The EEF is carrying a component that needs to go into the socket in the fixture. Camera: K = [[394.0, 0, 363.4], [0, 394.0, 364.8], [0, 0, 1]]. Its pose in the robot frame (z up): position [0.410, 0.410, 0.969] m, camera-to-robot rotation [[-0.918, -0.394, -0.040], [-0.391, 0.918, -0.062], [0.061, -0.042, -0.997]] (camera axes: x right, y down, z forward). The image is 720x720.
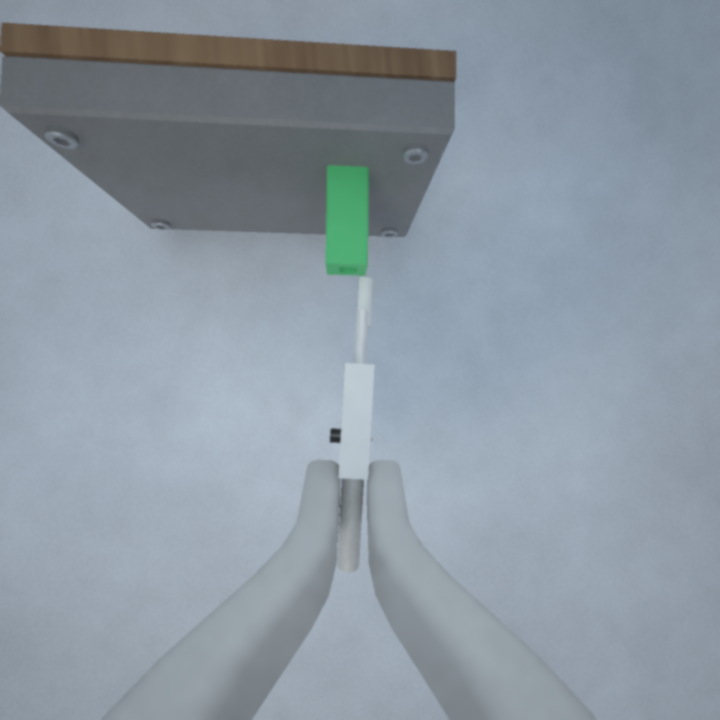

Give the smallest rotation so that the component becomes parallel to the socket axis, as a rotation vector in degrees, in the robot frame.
[2, 1, 3]
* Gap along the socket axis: 0.2 mm

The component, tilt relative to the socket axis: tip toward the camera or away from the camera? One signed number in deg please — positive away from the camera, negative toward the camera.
-2

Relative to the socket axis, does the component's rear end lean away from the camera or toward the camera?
Away
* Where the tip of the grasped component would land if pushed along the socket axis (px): [364, 277]

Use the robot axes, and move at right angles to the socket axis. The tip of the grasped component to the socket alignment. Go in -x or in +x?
+x

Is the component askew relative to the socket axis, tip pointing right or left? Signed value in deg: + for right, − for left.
+3

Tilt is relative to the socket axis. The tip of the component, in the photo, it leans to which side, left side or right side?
right

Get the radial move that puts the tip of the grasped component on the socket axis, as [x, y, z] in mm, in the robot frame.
[3.6, 1.5, 5.4]
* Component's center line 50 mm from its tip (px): [350, 514]

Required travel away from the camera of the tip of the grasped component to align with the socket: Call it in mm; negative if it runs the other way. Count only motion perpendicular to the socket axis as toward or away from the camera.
-5.6

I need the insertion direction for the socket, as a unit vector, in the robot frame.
[0.38, -0.92, 0.00]
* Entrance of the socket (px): [346, 269]
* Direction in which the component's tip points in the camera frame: [0.06, -1.00, 0.01]
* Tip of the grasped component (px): [364, 278]
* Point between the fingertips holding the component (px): [353, 480]
